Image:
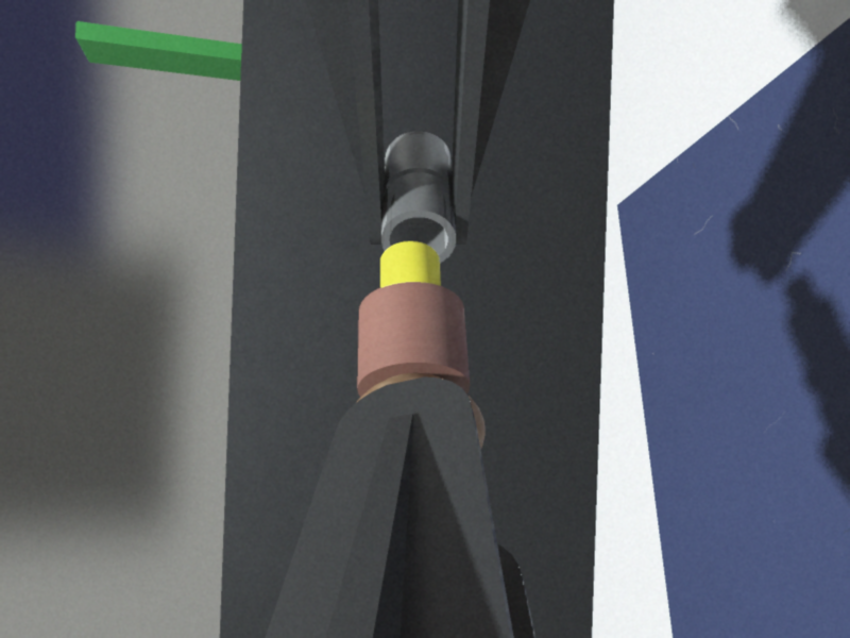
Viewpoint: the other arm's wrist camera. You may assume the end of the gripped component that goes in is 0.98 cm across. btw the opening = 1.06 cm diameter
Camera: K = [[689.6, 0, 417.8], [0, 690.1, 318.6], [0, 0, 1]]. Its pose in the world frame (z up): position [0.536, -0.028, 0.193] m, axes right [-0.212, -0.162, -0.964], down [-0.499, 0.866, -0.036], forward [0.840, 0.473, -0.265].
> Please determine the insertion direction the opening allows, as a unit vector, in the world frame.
[0.94, -0.30, -0.15]
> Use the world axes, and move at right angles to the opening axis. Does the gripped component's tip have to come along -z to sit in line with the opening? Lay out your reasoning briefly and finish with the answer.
Move right ≈ 1.5 mm, along [-0.21, -0.16, -0.96]
Move to the far side ≈ 4.6 mm, along [0.26, 0.94, -0.21]
z: 1.5 × -0.96 + 4.6 × -0.21 = -2.4 mm
So: yes
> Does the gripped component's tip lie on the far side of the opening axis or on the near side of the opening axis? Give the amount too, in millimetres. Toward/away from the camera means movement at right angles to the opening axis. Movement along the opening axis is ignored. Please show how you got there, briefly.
Tip at (410, 259), opening at (418, 240)
Gap along the axis ≈ 10.4 mm
Pushed straight in, it lands at (410, 220)
Its miss has a component of 20.1 px to the near side
Scale that way ≈ 4.37 px/mm
Offset = 20.1 / 4.37 = 4.6 mm
So: near side, 4.6 mm
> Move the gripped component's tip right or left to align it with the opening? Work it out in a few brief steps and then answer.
Tip at (410, 259), opening at (418, 240)
Gap along the axis ≈ 10.4 mm
Pushed straight in, it lands at (410, 220)
Its miss has a component of 8.4 px left
Scale that way ≈ 5.56 px/mm
Offset = 8.4 / 5.56 = 1.5 mm
So: right
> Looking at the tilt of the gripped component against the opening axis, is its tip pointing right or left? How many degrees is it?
left, 1°
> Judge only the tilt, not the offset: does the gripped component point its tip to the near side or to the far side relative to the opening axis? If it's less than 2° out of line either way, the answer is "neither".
near side
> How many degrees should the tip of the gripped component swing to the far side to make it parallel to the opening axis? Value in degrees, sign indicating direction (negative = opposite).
12
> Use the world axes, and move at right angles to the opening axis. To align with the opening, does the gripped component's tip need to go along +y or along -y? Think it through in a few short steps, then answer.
Move right ≈ 1.5 mm, along [-0.21, -0.16, -0.96]
Move to the far side ≈ 4.6 mm, along [0.26, 0.94, -0.21]
y: 1.5 × -0.16 + 4.6 × 0.94 = 4.1 mm
So: +y
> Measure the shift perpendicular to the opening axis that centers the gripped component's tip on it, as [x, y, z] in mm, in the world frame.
[0.9, 4.1, -2.4]
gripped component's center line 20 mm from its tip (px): (413, 364)
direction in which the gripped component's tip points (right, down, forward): [-0.03, -0.85, 0.53]
